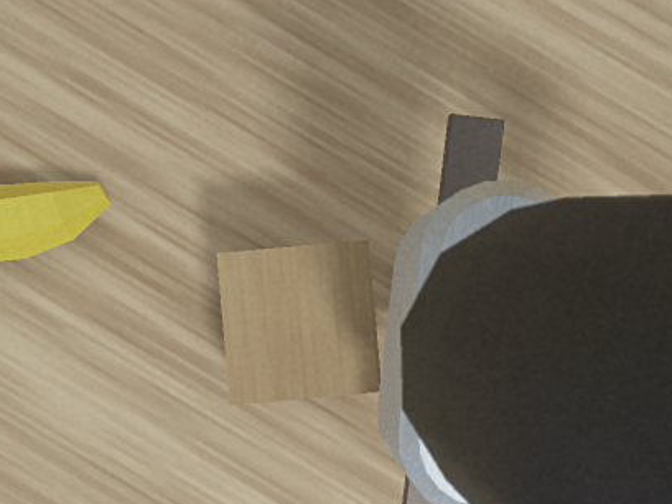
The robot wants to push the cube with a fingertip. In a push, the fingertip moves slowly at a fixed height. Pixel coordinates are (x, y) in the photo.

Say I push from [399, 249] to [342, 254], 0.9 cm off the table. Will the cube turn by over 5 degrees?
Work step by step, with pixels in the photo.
In the photo, it goes mostly left.
The center of mass is at [298, 321].
The push's line passes above the center of mass.
Pushing left, above the center of mass, turns it counterclockwise.
Answer: Yes.
